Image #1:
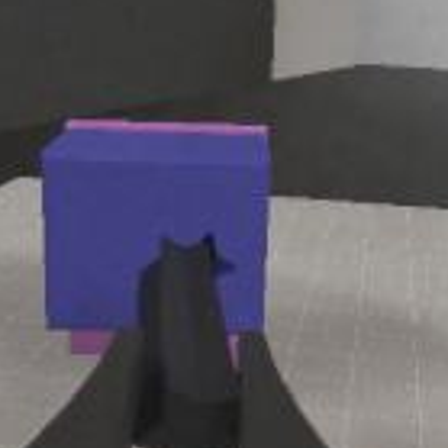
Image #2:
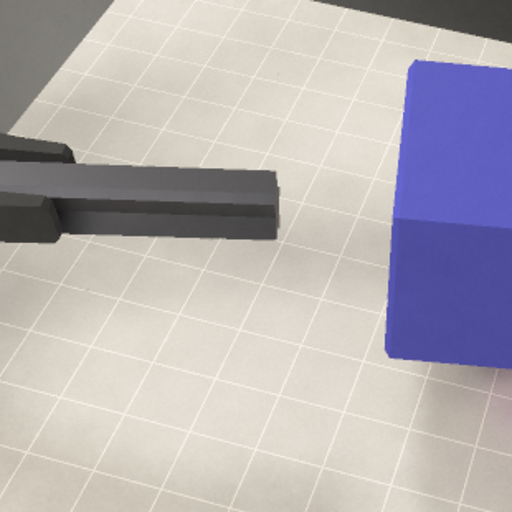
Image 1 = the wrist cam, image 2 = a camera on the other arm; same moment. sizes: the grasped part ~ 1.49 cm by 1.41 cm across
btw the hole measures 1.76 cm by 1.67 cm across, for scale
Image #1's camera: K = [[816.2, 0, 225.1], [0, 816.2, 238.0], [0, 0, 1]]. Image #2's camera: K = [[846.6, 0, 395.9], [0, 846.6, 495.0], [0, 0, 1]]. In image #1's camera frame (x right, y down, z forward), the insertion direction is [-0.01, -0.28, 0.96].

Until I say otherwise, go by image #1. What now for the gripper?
Tilt the grasped part's rear end 5° to the left, pivoting on its tip. Turn it 28° anticlockwise, as seen from its rear end. Move the grasped part 4.6 mm to the right and 8.4 mm away from the viewer. Then slide it straight in.
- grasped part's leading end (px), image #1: x=177, y=267
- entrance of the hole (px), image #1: x=198, y=267
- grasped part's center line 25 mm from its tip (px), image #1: x=182, y=314
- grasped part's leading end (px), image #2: x=277, y=206
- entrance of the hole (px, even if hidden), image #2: x=391, y=257
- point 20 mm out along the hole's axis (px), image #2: x=306, y=250
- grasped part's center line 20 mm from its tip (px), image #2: x=188, y=203
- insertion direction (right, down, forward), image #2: [1.00, 0.09, 0.01]
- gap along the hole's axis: 26.7 mm
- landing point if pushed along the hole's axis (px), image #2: x=394, y=217
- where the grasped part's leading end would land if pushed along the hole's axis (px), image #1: x=183, y=231
